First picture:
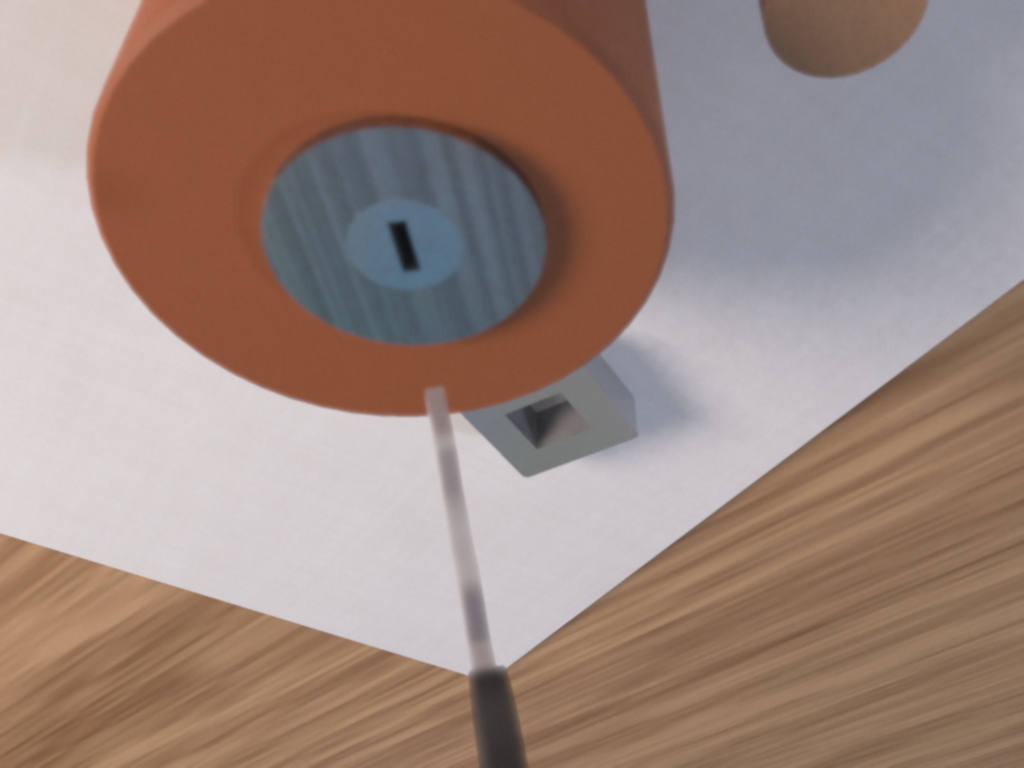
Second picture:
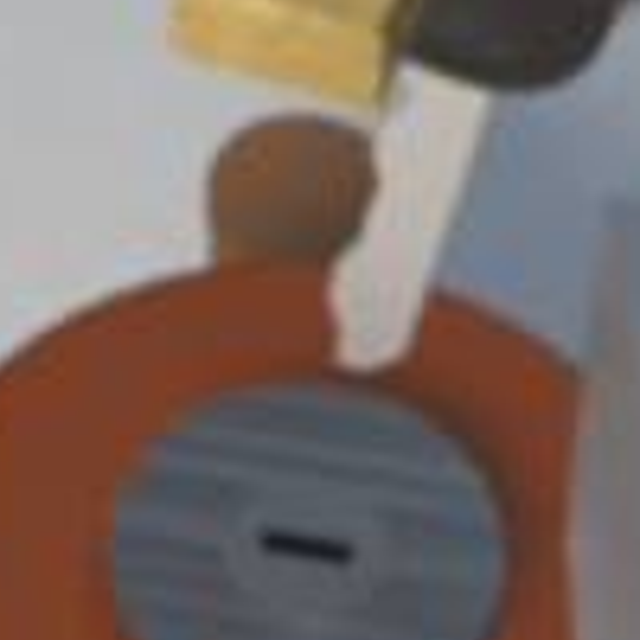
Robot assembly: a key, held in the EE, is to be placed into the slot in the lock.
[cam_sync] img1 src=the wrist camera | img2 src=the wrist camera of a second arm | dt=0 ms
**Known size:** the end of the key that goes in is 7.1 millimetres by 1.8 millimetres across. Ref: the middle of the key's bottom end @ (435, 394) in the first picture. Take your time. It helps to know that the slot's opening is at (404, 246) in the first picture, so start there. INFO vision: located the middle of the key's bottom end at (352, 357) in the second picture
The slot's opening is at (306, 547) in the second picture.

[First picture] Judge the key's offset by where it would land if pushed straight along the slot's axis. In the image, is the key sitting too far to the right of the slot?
Yes
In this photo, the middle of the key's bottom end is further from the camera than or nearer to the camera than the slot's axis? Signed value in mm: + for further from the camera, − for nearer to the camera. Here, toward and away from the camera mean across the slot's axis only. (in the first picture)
1
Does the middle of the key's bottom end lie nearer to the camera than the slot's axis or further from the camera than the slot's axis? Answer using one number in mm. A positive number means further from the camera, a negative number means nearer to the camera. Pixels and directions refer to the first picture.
1
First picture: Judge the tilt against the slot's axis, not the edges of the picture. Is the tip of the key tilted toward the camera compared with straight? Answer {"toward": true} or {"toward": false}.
{"toward": true}
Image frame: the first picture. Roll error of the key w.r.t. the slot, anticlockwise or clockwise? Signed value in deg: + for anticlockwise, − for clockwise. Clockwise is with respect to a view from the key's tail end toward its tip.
-10
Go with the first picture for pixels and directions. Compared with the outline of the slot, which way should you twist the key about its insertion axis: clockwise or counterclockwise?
Twist it counterclockwise.
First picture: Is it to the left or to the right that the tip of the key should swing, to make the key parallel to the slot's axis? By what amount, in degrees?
Right, 11 degrees
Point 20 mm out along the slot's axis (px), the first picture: (390, 377)
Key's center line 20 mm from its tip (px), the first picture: (466, 571)
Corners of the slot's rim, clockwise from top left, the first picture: (386, 222), (405, 219), (421, 269), (403, 272)
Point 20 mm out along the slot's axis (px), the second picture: (316, 406)
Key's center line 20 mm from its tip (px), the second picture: (413, 171)
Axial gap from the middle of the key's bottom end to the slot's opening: 21 mm
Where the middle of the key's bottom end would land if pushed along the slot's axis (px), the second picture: (339, 508)
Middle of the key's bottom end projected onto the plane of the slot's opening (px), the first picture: (444, 254)
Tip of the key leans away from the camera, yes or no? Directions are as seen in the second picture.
No
